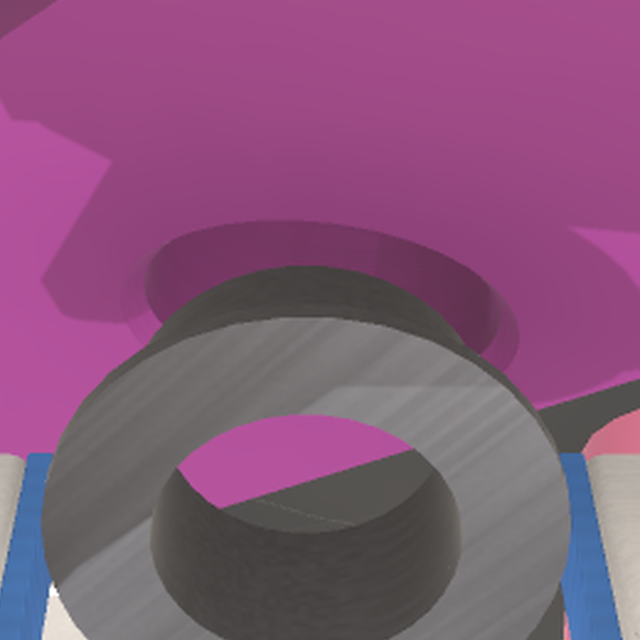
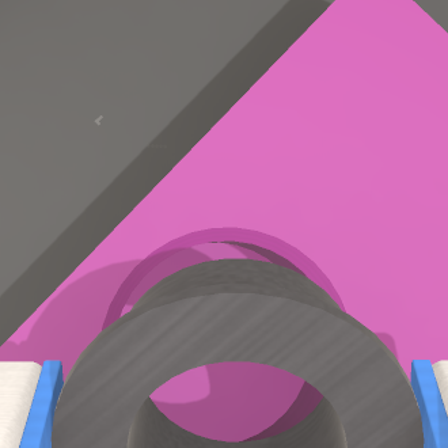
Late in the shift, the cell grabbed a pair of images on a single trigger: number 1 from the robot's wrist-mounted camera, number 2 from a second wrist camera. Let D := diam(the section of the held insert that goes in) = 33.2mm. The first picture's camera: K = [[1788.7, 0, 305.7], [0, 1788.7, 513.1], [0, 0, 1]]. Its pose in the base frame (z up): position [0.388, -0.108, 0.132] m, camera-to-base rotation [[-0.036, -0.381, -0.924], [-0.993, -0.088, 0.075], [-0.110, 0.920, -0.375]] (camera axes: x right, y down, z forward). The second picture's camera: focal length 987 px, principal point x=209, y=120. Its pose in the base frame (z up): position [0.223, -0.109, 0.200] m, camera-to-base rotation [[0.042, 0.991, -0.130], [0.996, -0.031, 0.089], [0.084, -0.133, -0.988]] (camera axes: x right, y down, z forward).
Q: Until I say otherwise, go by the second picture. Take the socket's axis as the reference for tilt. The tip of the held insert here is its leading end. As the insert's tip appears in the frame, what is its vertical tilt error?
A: Tip tilted up

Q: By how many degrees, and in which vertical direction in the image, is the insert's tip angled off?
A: 30° up

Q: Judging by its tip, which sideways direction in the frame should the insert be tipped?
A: Left

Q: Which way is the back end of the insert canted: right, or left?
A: It's canted left.
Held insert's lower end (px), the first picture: x=306, y=421
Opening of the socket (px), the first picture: x=318, y=327
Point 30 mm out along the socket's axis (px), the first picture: x=282, y=626
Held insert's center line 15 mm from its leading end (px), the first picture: x=306, y=522
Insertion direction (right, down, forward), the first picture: [0.11, -0.92, 0.38]
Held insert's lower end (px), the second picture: x=236, y=364
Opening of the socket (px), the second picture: x=227, y=356
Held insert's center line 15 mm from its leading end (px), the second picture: x=236, y=437
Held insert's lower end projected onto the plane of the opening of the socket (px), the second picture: x=228, y=356
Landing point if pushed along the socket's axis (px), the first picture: x=317, y=327
